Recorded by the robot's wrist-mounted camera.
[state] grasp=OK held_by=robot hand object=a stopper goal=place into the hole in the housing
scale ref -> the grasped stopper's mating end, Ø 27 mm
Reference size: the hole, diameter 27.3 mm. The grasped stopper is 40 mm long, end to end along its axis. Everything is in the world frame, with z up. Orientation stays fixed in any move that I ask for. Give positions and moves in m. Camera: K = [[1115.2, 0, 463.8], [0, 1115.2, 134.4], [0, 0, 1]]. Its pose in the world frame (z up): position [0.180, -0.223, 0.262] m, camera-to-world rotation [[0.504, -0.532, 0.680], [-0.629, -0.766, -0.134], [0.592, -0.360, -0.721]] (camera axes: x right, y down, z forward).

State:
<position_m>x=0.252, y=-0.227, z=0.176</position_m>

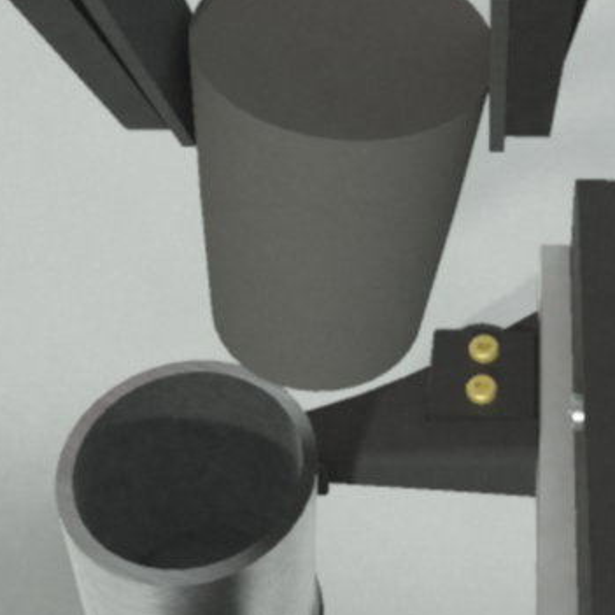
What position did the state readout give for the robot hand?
x=0.252, y=-0.227, z=0.176

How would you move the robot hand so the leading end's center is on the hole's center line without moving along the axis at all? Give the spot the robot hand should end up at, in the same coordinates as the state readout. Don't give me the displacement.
x=0.237, y=-0.221, z=0.171
